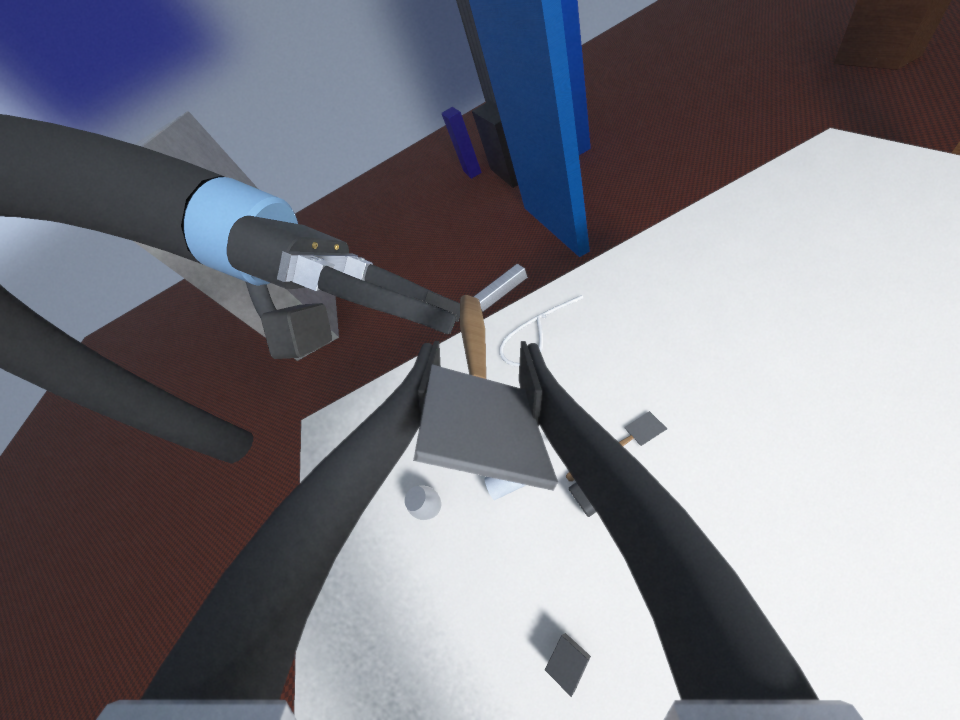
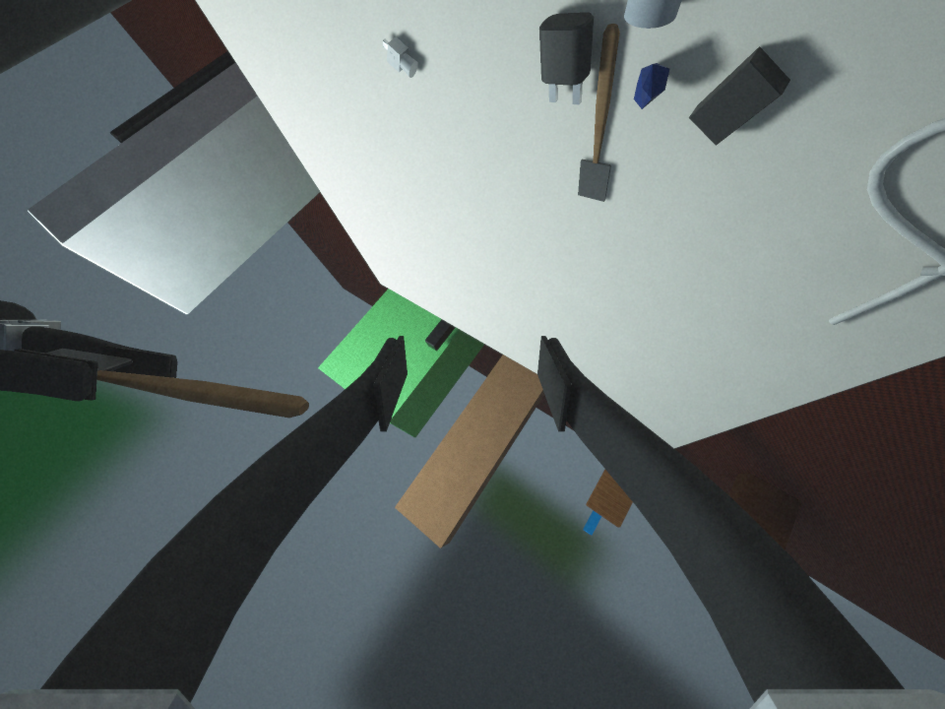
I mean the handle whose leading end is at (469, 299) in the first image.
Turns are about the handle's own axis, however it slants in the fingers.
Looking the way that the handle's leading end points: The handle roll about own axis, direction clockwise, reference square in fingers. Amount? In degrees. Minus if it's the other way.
+18

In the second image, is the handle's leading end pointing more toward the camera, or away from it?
toward

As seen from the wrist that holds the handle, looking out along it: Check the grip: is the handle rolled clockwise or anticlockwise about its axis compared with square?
clockwise

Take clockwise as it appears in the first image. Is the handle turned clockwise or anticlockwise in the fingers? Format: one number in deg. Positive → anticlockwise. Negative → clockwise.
-18

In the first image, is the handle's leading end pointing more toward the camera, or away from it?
away
